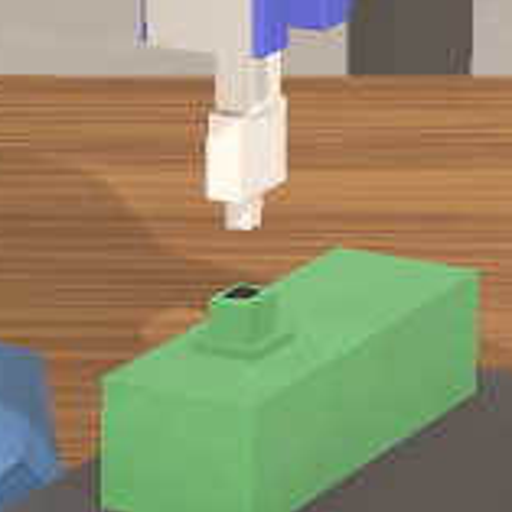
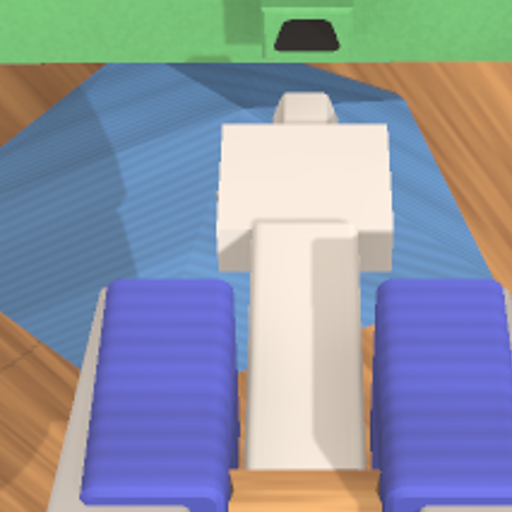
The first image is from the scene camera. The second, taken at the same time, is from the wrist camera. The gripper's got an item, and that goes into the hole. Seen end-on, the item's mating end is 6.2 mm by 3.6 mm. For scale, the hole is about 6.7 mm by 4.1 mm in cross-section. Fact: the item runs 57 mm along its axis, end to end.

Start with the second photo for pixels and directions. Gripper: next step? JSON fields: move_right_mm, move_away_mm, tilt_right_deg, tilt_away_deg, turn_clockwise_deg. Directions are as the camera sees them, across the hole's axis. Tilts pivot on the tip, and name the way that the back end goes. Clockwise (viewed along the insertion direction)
{"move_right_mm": 0.3, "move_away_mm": 0.0, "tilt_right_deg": 0, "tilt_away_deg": 0, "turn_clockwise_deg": 0}
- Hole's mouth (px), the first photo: [243, 293]
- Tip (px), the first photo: [245, 224]
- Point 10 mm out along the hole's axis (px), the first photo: [244, 228]
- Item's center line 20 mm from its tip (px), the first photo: [247, 94]
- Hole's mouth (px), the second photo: [306, 35]
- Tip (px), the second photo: [304, 106]
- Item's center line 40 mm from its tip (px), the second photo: [304, 464]
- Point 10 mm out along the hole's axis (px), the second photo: [307, 102]
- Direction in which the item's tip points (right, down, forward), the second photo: [0.00, -0.66, 0.76]
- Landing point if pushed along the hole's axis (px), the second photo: [304, 35]
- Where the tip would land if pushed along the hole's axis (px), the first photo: [244, 292]
